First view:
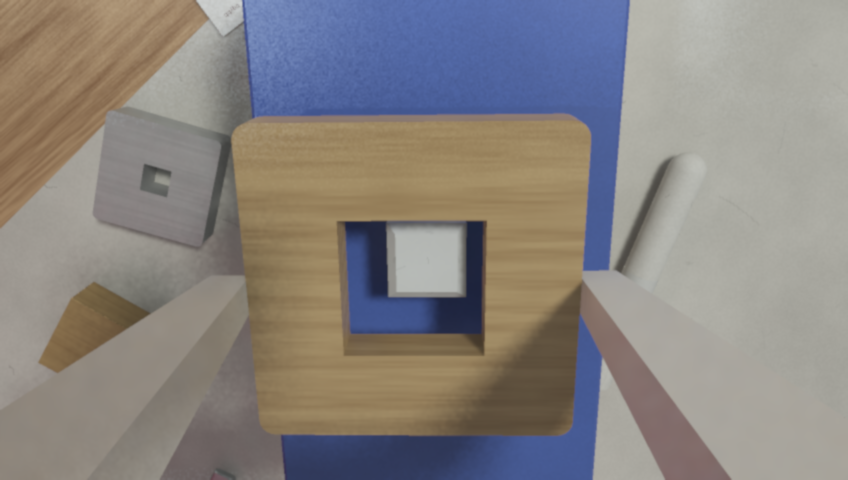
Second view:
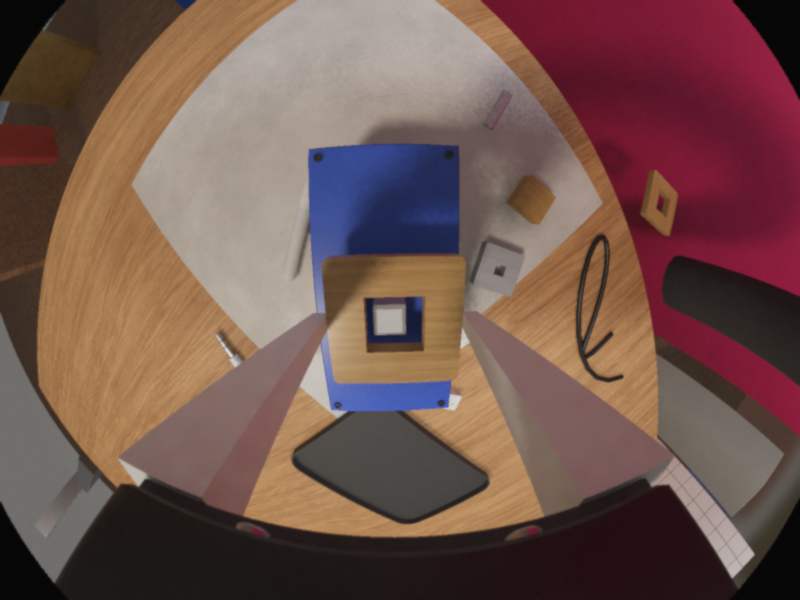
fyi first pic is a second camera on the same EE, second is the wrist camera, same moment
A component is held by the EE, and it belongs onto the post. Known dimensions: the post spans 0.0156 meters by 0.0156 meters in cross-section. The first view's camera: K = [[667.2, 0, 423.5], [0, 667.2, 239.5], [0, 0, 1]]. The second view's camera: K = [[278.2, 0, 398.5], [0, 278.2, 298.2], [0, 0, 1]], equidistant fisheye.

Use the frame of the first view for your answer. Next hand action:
It's lined up and straight, so slide it straight on.
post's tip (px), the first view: (426, 263)
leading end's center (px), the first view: (414, 272)
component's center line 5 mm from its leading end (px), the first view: (413, 281)
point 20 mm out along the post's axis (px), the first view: (424, 304)
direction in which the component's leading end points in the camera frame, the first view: [0.03, -0.30, 0.95]
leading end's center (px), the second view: (394, 318)
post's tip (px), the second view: (389, 321)
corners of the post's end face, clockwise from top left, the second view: (376, 309), (402, 309), (402, 332), (377, 333)
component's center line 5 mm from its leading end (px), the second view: (394, 321)
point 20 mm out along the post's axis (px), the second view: (389, 339)
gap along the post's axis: 0.2 mm
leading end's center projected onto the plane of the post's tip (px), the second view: (394, 317)
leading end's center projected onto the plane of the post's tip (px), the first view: (414, 271)
